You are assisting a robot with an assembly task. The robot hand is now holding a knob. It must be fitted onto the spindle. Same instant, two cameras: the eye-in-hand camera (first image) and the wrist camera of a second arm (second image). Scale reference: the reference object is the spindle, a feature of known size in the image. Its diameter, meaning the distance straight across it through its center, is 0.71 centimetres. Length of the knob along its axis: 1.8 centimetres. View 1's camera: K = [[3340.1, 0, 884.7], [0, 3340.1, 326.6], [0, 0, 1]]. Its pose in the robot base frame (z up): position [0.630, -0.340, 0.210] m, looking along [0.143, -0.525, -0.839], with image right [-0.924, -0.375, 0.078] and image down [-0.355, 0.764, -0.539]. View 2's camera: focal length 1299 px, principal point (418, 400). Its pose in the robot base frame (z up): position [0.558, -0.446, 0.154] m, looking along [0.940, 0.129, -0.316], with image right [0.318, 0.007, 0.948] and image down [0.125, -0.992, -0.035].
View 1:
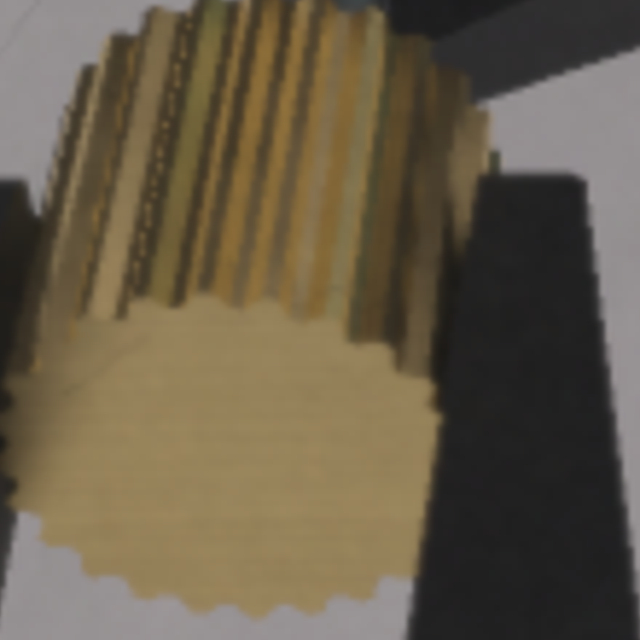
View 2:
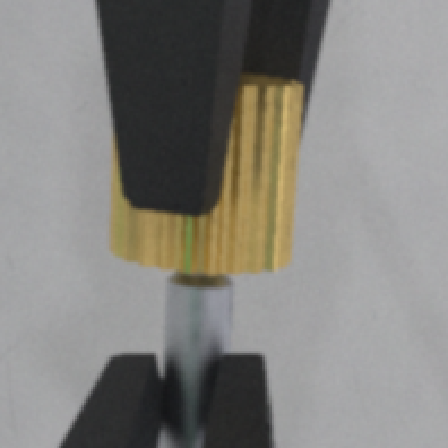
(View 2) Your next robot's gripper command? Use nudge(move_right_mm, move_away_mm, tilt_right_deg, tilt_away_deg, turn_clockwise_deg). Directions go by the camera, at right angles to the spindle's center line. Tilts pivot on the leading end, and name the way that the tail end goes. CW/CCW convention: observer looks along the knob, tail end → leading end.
nudge(0.1, 0.1, 0, 1, 0)
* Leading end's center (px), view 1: (284, 154)
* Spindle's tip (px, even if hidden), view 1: (287, 127)
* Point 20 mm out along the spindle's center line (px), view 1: (225, 458)
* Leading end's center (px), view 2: (201, 254)
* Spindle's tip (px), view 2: (201, 271)
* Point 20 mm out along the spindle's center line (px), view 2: (211, 79)
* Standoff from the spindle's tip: 2 mm
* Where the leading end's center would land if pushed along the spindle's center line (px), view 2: (200, 271)
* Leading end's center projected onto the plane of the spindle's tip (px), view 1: (289, 127)
